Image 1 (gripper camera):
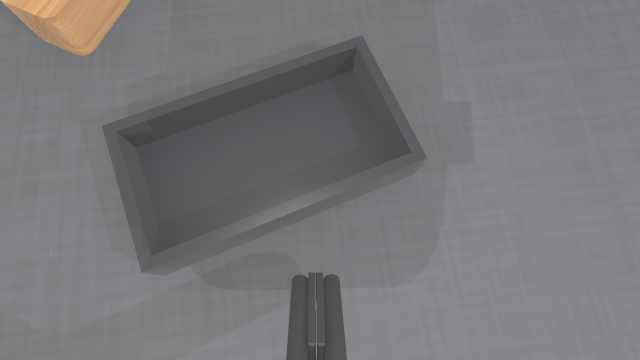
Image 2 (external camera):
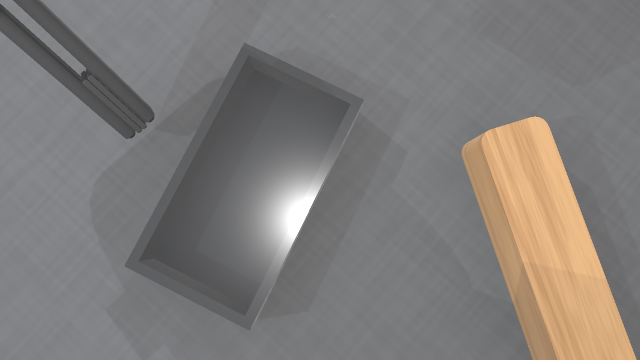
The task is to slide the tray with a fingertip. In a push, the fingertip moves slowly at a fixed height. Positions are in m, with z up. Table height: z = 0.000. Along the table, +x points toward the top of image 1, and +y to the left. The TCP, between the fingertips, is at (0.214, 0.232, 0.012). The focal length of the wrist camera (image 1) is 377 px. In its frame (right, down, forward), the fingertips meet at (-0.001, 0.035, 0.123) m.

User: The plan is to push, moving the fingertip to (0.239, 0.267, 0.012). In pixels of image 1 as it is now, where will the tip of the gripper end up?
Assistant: (214, 210)

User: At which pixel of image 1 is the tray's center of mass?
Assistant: (267, 154)

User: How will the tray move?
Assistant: It slides, and turns clockwise by about 20° (seen from above).

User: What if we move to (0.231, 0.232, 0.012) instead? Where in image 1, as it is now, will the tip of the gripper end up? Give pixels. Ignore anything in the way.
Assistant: (315, 232)
